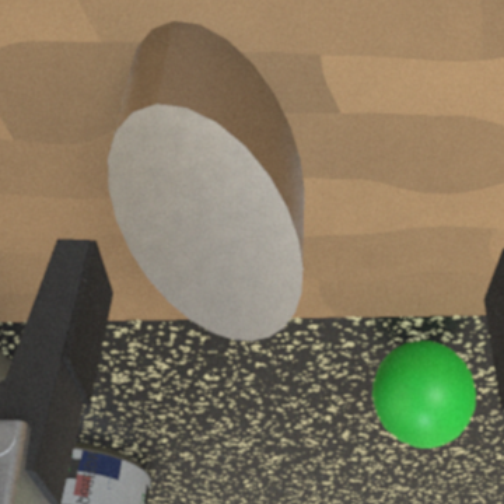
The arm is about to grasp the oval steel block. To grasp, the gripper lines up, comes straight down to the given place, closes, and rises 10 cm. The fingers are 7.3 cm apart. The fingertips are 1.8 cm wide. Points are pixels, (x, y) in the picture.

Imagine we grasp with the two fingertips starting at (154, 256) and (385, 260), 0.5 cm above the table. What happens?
It slips out of the fingers as they lift.
